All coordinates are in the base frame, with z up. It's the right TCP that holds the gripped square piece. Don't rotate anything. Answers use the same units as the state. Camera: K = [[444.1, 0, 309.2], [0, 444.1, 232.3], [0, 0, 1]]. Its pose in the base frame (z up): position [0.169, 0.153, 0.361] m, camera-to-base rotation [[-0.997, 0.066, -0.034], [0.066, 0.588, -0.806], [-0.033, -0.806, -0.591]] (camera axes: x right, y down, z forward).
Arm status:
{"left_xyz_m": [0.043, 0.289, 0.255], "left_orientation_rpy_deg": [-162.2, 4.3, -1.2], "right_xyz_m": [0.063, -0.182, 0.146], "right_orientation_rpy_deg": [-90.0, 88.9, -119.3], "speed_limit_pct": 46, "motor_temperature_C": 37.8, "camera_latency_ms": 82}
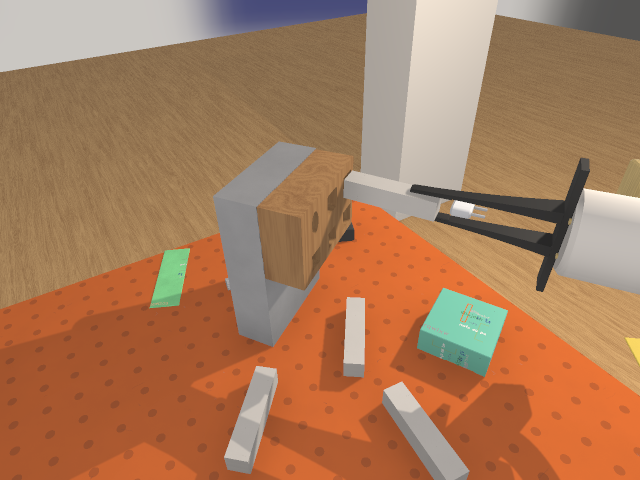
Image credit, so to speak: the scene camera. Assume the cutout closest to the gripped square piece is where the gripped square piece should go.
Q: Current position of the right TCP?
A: [0.063, -0.182, 0.146]
